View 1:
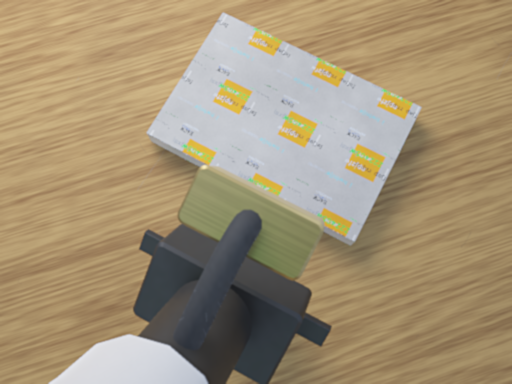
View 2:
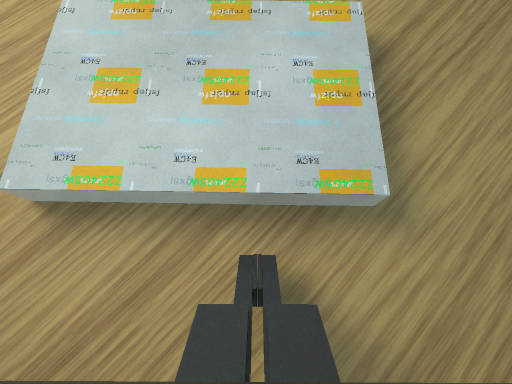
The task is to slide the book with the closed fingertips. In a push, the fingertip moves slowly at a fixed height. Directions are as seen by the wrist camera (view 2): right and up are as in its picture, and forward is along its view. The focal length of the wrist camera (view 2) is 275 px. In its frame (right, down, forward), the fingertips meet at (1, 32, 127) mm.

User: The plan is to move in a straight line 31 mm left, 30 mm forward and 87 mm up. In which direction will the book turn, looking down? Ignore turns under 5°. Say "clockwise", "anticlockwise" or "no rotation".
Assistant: no rotation
